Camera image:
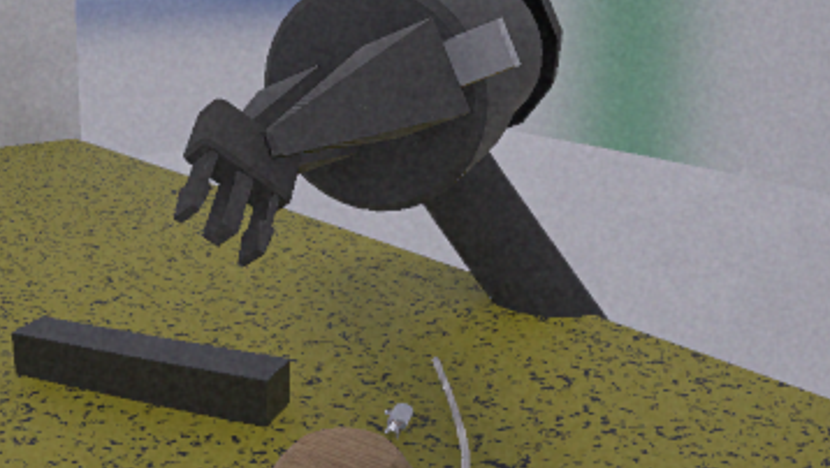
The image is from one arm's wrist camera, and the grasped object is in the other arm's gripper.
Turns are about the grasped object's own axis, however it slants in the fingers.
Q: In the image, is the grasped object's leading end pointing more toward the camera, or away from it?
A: toward

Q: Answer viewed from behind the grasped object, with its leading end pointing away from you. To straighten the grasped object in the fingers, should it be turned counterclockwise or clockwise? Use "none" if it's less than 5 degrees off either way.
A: counterclockwise
